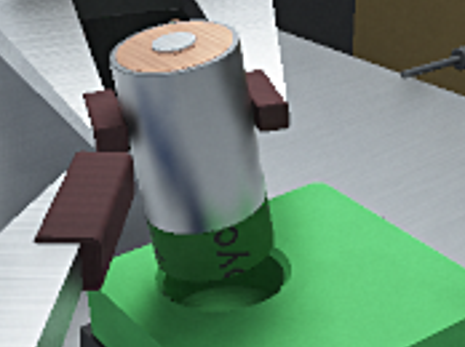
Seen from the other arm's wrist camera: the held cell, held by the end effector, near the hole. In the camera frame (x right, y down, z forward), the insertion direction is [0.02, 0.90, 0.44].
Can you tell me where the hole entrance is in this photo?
x=223, y=272

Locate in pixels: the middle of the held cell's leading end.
x=215, y=247

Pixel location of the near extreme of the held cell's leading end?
x=217, y=281

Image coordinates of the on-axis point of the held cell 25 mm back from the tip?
x=199, y=169

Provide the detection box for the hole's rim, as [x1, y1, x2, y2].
[163, 240, 284, 306]

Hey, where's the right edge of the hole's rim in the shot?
x=284, y=267

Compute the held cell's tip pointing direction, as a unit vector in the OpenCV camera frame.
[0.12, 0.88, 0.47]

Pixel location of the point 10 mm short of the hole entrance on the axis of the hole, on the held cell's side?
x=221, y=241

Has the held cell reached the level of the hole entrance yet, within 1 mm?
no

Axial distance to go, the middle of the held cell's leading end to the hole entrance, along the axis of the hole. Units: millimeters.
8.1 mm

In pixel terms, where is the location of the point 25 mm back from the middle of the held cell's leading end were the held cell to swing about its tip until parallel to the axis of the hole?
x=209, y=166

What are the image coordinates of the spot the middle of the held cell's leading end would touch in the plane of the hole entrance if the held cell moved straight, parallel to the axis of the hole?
x=217, y=272

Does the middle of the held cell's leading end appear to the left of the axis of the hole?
yes

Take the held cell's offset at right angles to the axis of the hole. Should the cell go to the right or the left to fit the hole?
It should go to the right.

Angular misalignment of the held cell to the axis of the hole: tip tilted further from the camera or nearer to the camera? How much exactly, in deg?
1° further

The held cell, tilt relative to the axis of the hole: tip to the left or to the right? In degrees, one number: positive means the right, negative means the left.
6

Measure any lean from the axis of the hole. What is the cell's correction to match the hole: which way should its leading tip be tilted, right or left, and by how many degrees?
Left, 6 degrees
